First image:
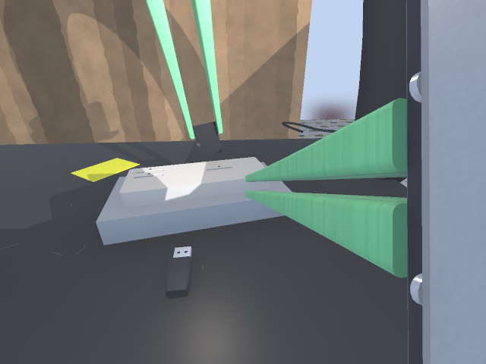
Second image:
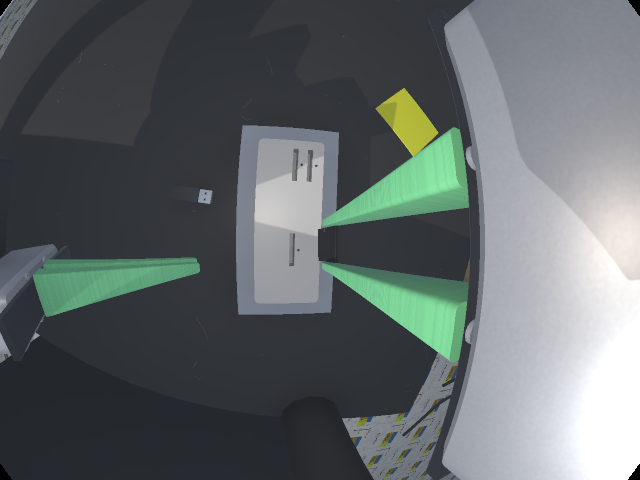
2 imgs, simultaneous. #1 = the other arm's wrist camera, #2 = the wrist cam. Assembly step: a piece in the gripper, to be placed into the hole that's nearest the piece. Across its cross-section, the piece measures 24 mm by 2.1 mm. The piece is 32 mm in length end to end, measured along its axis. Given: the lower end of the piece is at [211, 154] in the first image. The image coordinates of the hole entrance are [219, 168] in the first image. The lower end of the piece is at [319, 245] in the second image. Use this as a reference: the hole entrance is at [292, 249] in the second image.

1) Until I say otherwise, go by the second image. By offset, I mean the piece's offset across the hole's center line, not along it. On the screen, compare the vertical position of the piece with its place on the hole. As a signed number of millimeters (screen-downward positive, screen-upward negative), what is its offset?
-4.5 mm

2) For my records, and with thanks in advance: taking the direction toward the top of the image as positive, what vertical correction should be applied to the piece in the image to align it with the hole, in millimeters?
-4.5 mm
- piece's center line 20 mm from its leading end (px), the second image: [329, 244]

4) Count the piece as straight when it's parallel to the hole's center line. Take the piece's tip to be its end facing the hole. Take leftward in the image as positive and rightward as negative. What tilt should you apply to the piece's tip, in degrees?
-7.7°

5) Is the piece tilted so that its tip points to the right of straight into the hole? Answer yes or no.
no
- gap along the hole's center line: 8.6 mm
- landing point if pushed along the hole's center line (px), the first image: [211, 162]
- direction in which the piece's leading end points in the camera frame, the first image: [0.18, 0.92, 0.35]
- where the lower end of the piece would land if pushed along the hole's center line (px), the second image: [317, 243]

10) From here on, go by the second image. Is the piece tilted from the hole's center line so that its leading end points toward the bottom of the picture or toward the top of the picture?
down
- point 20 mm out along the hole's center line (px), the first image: [218, 149]
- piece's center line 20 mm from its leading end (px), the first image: [206, 135]
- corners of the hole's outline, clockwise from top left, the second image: [290, 233], [294, 233], [294, 266], [289, 266]

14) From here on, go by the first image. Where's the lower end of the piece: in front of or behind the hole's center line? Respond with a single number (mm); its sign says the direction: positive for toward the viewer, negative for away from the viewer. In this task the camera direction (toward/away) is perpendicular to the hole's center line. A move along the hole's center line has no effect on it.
-19.0

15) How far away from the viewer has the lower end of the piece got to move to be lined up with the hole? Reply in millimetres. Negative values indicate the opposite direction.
-19.0

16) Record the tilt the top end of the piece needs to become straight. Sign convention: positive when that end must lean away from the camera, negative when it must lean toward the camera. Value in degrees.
-6.3°

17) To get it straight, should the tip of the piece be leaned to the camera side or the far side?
Lean it 6.3° to the far side.
